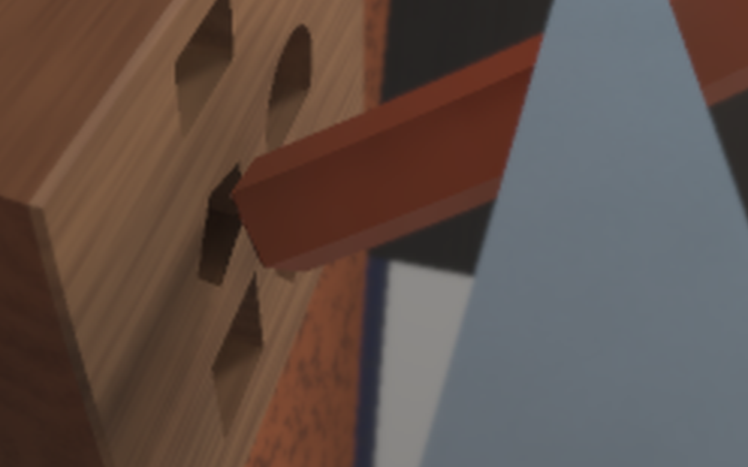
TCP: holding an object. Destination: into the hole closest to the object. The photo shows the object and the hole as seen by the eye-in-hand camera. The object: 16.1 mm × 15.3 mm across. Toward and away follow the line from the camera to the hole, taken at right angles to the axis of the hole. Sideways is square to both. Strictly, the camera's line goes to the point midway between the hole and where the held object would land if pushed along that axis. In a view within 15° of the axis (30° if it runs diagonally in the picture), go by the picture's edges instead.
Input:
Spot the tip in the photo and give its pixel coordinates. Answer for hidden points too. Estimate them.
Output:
[266, 221]

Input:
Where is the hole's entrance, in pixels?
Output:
[222, 227]

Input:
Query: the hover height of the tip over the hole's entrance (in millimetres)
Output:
5.2 mm

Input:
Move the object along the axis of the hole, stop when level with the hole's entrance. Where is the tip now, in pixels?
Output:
[228, 211]

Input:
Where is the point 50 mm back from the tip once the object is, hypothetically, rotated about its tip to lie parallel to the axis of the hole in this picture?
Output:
[661, 295]

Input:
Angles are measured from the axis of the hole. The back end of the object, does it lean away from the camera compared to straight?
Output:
No

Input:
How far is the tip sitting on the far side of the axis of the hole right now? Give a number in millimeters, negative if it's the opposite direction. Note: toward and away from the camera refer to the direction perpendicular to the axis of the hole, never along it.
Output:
+0.9

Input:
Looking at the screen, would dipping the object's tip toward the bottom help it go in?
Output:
No

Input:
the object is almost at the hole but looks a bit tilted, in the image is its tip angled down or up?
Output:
its tip is angled down.
